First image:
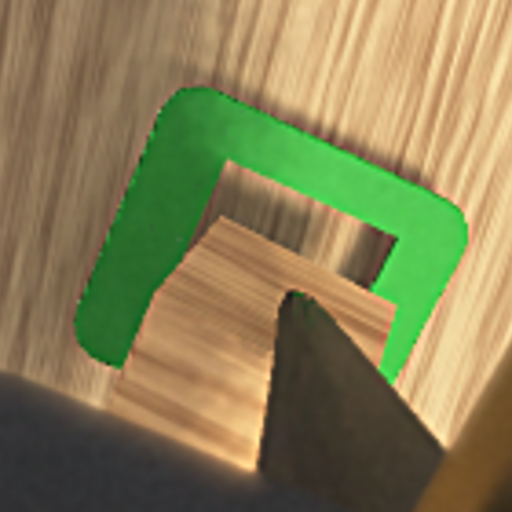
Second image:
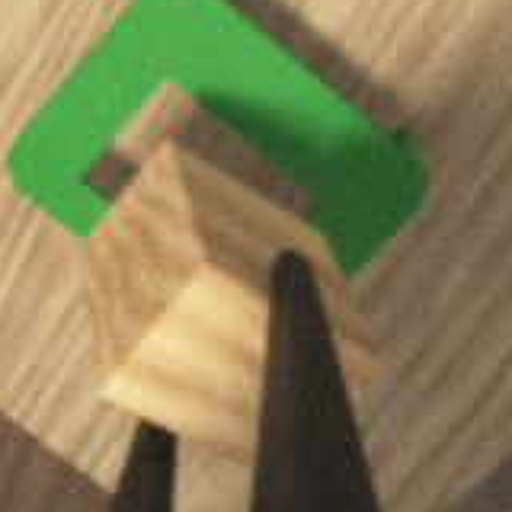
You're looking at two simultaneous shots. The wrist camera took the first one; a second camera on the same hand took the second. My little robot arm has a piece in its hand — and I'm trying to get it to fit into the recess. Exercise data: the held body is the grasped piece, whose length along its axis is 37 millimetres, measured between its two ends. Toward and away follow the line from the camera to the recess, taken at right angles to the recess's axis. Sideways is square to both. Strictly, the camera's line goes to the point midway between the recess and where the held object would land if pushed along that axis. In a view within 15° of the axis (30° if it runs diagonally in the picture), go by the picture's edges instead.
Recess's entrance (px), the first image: (283, 265)
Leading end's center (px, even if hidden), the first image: (280, 318)
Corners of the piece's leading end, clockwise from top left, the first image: (224, 221), (390, 305), (332, 409), (176, 330)
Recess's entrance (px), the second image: (198, 190)
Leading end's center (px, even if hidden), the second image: (201, 238)
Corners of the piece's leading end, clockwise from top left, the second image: (166, 141), (312, 231), (232, 327), (84, 245)
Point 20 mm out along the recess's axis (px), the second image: (175, 247)
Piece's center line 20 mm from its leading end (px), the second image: (224, 310)
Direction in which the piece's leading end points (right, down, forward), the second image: [-0.24, -0.38, 0.89]
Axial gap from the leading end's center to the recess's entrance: 20.1 mm
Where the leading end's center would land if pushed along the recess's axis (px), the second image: (222, 181)
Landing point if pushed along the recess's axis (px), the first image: (263, 282)
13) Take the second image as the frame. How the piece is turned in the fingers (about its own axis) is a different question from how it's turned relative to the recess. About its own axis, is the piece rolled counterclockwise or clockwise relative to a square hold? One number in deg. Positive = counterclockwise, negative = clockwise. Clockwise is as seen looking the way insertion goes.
-1
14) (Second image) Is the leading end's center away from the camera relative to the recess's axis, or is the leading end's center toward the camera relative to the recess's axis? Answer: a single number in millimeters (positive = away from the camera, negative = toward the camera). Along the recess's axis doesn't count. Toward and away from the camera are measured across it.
-3.2
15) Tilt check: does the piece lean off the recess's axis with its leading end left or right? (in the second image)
Left
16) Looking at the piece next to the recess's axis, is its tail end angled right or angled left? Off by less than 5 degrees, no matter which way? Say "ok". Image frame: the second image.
Right
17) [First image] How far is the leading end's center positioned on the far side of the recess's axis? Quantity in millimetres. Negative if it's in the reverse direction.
1.1
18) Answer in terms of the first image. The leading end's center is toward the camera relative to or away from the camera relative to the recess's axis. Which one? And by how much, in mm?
1.1 mm away
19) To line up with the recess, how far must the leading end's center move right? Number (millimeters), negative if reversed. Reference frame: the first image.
4.4
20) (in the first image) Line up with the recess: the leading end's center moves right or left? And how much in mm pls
4.4 mm right
